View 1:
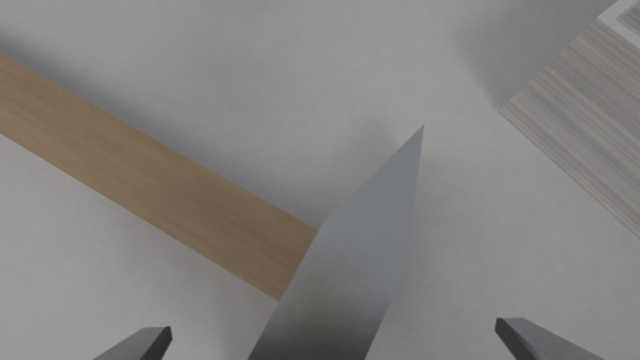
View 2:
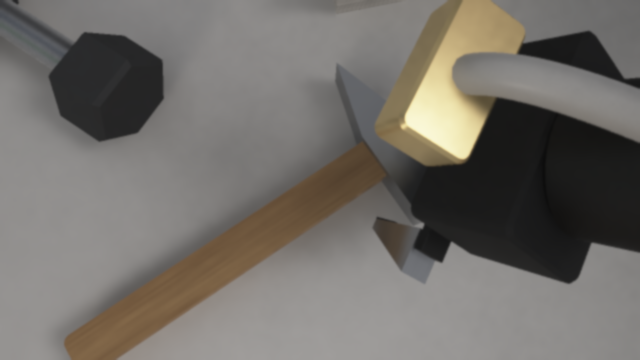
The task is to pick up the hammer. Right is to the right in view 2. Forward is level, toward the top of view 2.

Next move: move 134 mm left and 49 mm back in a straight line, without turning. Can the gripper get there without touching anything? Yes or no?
Yes
